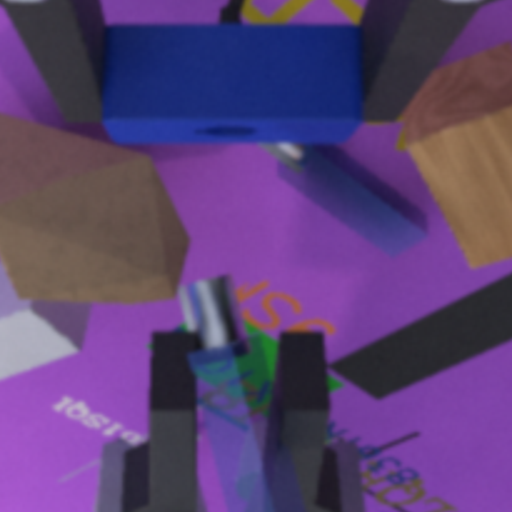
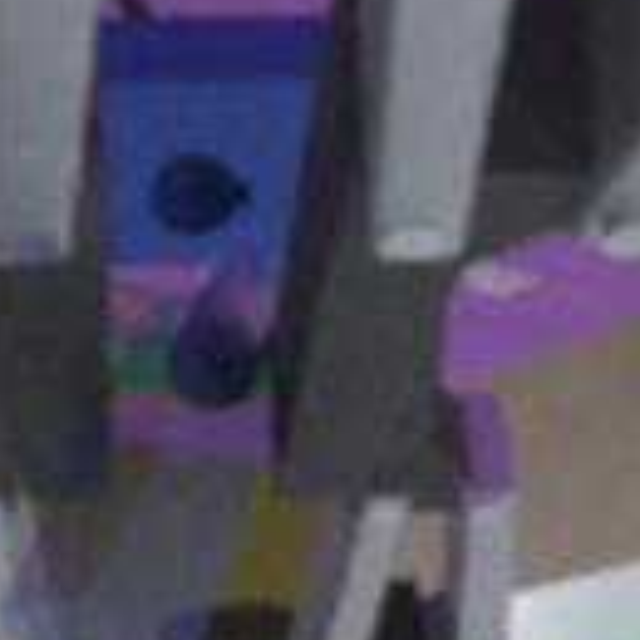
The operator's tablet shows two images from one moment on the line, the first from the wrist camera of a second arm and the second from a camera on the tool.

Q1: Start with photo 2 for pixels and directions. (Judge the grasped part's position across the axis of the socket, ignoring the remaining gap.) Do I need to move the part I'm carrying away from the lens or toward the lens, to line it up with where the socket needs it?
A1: I need to move it away from the lens.

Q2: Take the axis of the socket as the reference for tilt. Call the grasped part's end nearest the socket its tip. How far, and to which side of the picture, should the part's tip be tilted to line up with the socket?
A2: 14° to the left

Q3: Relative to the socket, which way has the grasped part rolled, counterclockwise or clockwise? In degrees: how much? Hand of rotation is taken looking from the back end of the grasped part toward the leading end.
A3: Counterclockwise, 26 degrees

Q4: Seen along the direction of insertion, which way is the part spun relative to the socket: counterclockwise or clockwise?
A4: It's spun counterclockwise.

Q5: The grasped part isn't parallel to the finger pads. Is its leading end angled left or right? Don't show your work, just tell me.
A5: Right
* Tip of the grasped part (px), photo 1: [207, 279]
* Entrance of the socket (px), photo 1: [230, 131]
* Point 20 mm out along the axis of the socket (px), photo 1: [230, 233]
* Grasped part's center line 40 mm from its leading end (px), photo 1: [258, 475]
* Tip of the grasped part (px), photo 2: [242, 293]
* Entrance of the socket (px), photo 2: [194, 195]
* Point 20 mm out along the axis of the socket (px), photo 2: [199, 279]
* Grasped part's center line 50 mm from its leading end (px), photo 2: [127, 569]
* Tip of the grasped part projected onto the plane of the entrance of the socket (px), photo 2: [231, 169]
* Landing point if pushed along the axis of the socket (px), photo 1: [207, 134]
